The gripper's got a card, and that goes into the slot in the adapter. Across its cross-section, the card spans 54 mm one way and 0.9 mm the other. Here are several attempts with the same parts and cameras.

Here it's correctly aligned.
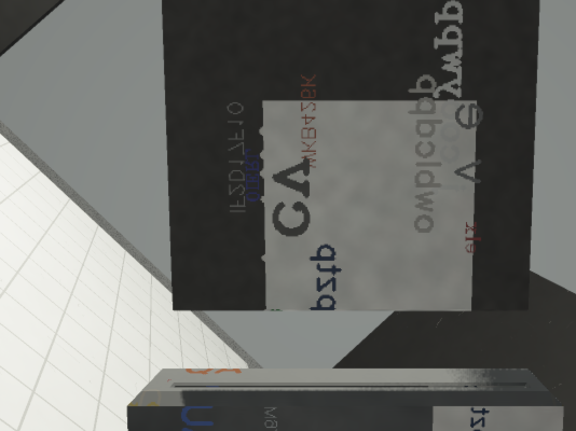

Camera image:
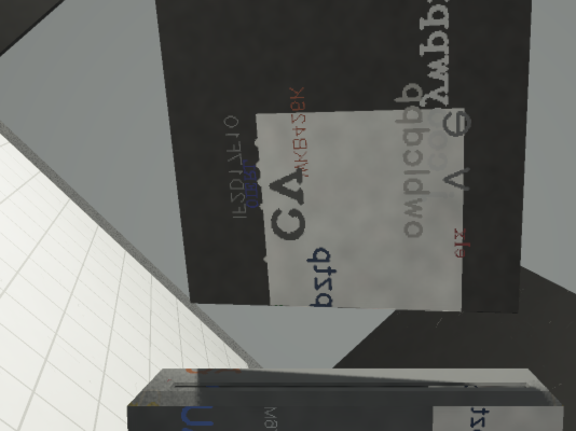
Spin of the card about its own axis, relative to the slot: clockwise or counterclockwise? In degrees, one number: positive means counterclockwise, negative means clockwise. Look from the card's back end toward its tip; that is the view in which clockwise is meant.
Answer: -11
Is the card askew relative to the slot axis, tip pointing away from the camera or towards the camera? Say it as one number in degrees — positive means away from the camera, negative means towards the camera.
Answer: 9
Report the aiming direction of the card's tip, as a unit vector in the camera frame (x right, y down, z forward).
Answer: [0.04, 0.96, 0.29]

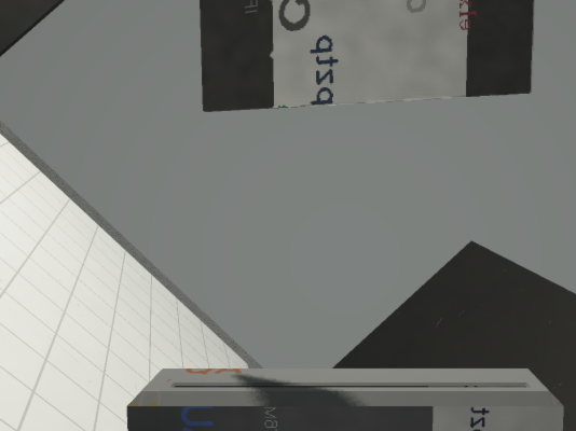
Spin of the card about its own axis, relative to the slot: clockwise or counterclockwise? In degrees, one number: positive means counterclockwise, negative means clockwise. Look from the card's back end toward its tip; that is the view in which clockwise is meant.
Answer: -26
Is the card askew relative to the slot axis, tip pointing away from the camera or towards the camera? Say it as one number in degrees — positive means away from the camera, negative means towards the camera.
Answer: 0
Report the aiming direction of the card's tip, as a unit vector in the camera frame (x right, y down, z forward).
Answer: [0.00, 0.99, 0.13]

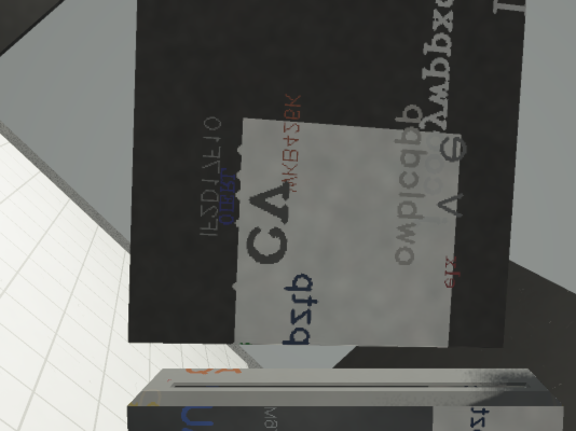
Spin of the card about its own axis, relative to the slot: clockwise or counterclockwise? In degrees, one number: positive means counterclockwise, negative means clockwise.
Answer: 10
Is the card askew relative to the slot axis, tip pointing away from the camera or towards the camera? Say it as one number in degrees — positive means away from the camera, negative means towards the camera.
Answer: -4
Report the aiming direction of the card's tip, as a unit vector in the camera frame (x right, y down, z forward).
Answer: [-0.05, 1.00, 0.07]

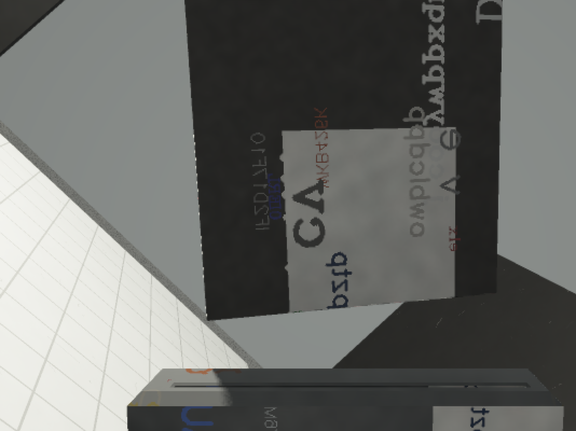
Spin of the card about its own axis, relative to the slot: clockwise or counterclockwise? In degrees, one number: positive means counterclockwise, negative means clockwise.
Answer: 15
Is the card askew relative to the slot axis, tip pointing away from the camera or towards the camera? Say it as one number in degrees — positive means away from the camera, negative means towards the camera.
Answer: 4
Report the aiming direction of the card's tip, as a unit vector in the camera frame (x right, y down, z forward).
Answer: [0.02, 0.98, 0.19]
